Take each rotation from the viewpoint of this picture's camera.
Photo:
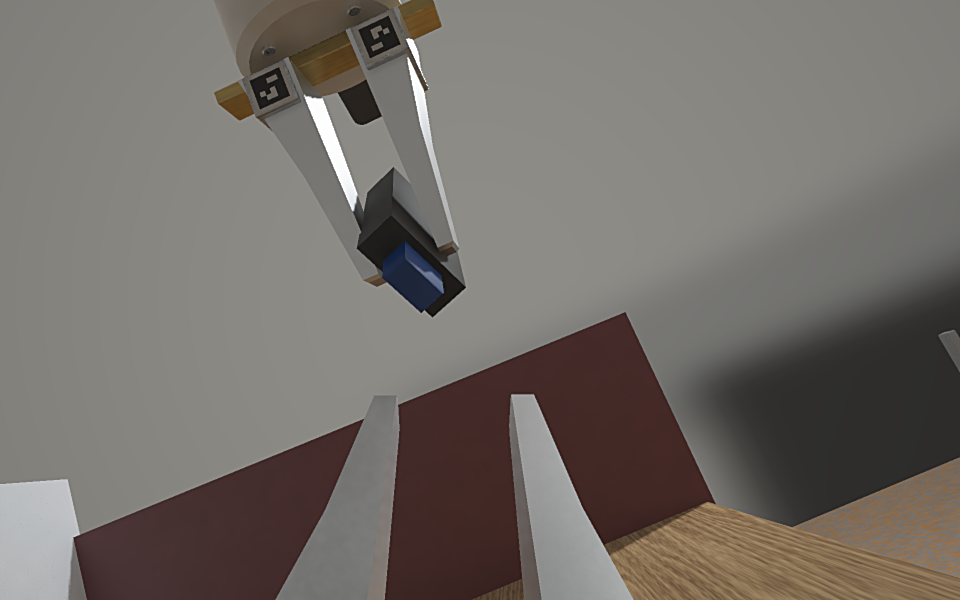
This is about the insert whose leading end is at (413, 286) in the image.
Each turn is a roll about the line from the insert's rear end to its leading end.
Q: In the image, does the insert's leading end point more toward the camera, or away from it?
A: toward
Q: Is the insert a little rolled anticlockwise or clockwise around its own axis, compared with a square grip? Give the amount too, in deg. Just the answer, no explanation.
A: anticlockwise, 19.6°
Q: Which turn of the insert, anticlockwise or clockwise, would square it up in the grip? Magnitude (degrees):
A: clockwise, 19.6°
